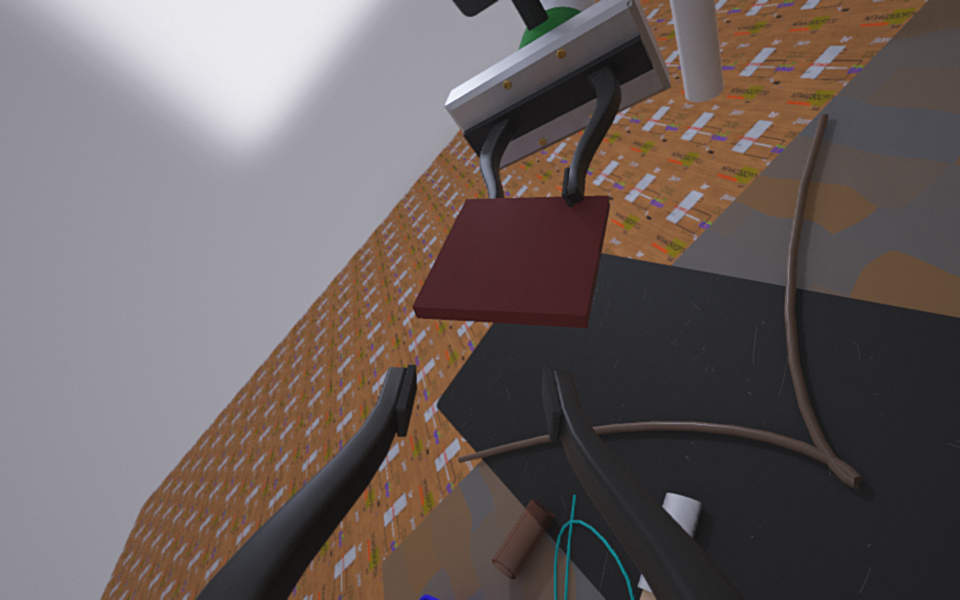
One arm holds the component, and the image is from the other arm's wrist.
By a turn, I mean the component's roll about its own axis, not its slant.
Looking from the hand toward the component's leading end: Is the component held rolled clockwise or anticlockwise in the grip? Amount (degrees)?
22 degrees anticlockwise
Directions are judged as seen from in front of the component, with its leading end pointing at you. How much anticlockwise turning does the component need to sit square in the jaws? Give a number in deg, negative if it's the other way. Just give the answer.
+22
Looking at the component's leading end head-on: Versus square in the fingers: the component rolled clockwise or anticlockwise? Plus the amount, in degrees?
22 degrees clockwise
